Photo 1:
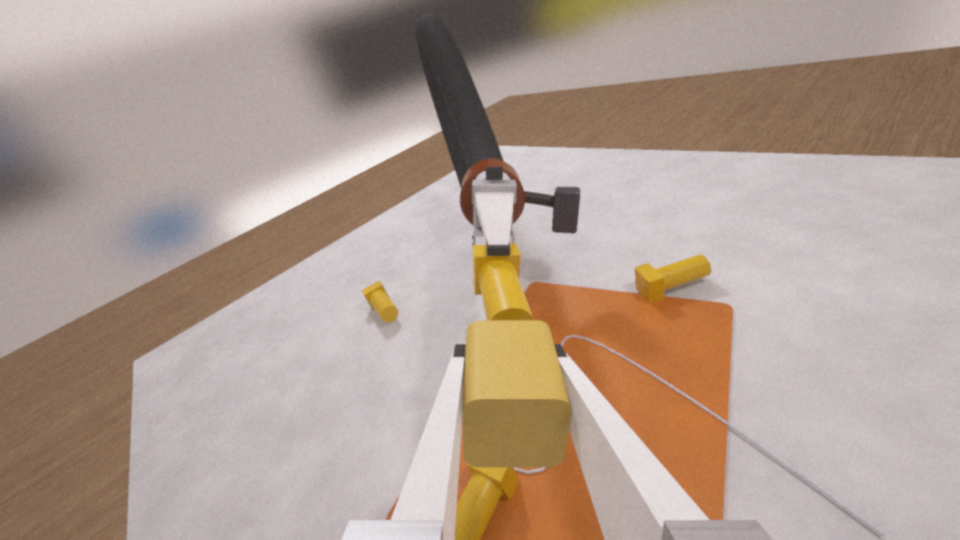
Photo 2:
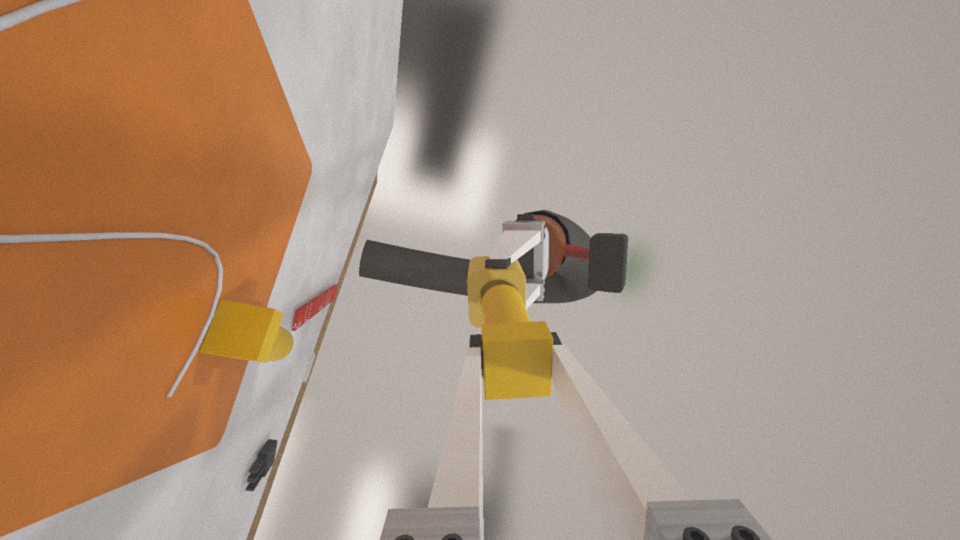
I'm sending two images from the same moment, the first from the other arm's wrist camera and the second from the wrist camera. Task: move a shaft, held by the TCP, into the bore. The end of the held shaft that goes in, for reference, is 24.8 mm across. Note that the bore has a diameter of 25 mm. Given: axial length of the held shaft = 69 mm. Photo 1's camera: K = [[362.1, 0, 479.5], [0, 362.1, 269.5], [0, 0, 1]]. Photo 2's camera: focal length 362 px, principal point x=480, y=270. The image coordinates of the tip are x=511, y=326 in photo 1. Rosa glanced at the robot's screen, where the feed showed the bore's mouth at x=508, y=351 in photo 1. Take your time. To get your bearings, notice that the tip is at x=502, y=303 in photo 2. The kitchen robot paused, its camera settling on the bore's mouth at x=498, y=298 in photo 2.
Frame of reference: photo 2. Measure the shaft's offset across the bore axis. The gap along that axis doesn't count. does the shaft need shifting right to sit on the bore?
no
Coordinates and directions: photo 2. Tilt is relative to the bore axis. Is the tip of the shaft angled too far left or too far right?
Too far left
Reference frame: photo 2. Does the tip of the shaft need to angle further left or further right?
Further right
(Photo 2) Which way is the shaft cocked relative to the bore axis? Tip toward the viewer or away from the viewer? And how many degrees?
6° toward
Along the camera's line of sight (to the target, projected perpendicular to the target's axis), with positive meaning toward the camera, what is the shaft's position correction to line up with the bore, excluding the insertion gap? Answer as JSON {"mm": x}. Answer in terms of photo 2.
{"mm": -2.2}
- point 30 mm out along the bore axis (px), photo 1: x=505, y=315
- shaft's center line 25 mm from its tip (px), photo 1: x=504, y=299
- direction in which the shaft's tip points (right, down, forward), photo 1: [0.10, 0.50, -0.86]
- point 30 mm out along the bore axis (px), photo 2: x=500, y=314
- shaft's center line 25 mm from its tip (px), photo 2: x=506, y=322
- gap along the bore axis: 17.5 mm
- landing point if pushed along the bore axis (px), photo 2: x=500, y=294
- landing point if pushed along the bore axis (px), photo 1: x=514, y=348
